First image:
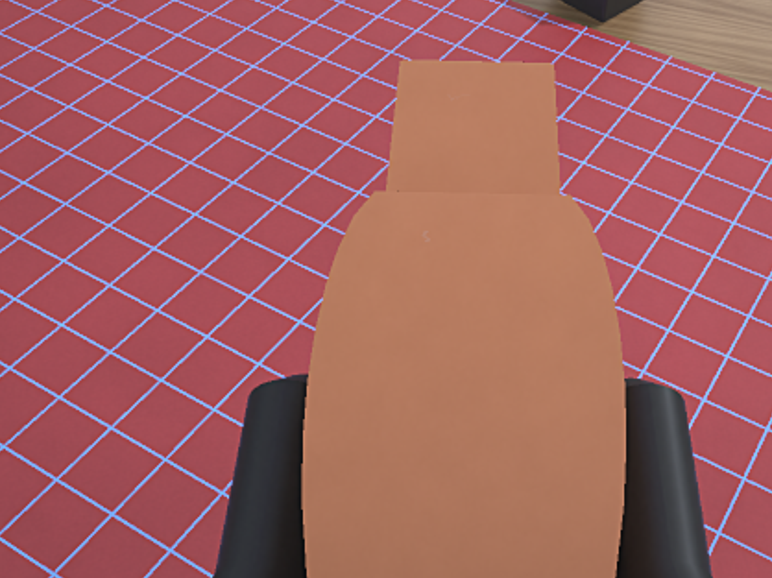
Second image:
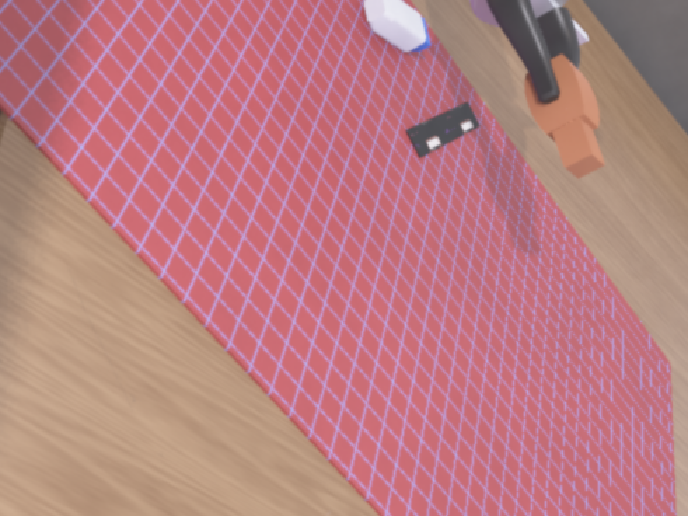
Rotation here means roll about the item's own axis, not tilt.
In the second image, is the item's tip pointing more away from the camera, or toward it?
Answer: Toward

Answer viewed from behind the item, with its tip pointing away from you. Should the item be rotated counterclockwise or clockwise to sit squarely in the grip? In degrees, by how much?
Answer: 0°
